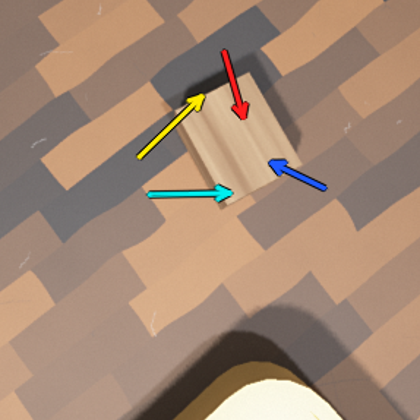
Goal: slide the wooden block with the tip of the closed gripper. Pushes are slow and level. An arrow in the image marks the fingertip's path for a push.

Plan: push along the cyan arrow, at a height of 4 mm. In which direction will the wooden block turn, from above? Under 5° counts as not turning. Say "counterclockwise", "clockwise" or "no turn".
counterclockwise
